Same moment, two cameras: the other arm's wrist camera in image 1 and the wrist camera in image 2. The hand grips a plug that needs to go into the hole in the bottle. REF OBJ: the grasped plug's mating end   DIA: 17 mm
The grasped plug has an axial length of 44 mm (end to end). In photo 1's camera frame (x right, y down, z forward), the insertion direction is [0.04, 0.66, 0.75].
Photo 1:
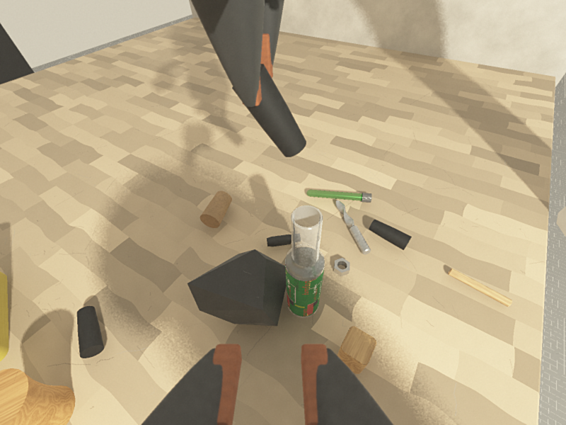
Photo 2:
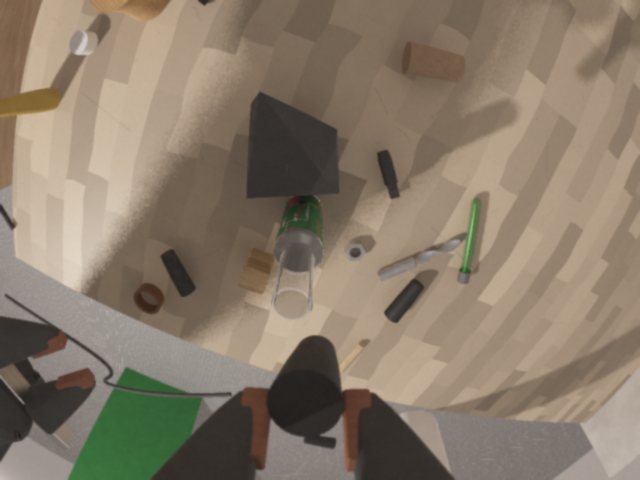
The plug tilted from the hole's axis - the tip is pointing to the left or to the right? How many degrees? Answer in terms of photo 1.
29° right
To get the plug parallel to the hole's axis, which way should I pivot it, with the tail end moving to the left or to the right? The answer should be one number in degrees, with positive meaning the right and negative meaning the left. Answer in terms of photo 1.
+29
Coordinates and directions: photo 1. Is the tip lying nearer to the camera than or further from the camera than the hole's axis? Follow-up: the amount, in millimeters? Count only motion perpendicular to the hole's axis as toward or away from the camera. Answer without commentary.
13.1 mm further
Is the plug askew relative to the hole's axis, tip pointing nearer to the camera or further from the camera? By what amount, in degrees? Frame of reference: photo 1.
1° nearer
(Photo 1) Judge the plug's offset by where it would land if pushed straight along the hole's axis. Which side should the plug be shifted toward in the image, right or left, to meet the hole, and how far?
Right, 7.9 mm
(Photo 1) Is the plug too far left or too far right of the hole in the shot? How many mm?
Left, 7.9 mm
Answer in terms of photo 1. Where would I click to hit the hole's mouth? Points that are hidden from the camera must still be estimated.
(306, 216)
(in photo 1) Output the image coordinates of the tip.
(294, 147)
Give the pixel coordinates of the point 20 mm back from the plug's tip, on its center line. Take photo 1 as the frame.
(275, 118)
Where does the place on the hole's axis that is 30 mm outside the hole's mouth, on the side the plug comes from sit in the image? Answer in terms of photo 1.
(308, 181)
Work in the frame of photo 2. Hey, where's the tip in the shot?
(315, 354)
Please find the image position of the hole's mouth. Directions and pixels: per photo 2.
(291, 304)
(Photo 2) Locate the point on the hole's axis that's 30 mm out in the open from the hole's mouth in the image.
(286, 348)
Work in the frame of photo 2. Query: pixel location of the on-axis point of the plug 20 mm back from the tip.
(311, 372)
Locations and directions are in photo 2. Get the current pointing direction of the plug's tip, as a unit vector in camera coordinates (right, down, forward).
[0.05, 0.07, 1.00]
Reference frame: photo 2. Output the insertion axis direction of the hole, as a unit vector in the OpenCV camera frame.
[0.00, -0.43, 0.90]
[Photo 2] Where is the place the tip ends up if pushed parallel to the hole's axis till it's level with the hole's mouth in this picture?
(316, 288)
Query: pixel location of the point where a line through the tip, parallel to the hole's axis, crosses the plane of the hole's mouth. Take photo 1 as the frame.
(295, 201)
